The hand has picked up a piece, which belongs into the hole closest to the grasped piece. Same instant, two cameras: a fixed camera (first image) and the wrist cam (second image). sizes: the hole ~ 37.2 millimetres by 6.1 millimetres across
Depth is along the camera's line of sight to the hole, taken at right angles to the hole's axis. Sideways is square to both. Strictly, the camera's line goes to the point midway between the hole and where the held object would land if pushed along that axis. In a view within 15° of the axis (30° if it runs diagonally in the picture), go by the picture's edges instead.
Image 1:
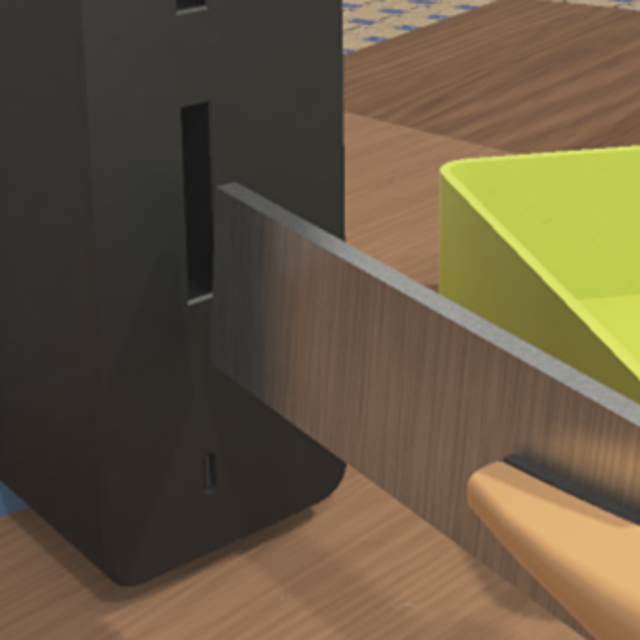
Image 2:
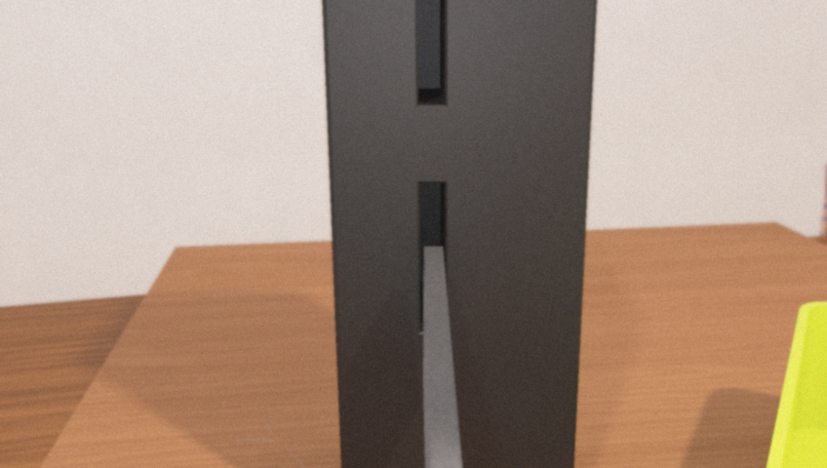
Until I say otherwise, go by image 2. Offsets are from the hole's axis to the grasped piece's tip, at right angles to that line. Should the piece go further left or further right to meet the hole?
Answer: right
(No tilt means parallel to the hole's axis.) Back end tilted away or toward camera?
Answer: away
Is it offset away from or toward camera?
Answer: Away
